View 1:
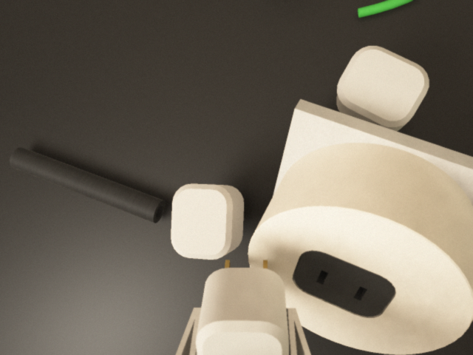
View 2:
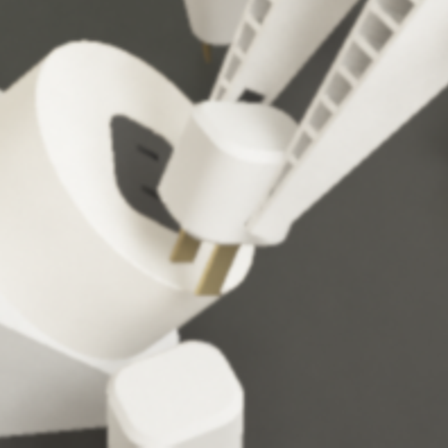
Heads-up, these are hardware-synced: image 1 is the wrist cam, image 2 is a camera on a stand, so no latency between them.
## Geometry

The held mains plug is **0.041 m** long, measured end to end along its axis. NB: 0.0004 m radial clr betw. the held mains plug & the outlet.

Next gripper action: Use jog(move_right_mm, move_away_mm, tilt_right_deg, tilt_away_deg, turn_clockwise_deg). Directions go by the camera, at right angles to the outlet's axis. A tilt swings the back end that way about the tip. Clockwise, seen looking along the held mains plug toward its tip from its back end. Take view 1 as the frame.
jog(30.7, -7.4, -17, 20, 13)
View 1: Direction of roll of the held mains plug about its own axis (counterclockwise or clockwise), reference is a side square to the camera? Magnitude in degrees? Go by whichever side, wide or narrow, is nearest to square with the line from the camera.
Counterclockwise, 3°
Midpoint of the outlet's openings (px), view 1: [341, 285]
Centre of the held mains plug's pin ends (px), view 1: [246, 266]
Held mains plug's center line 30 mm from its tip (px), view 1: [244, 333]
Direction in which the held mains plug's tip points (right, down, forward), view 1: [0.05, -0.44, 0.90]
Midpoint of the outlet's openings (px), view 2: [150, 172]
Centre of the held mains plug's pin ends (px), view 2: [193, 279]
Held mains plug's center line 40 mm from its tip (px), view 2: [256, 131]
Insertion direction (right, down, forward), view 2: [-0.70, 0.58, 0.41]
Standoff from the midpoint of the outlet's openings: 3.3 mm
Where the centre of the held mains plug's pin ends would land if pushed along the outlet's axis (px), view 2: [183, 286]
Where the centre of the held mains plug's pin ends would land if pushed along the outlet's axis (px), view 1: [250, 259]
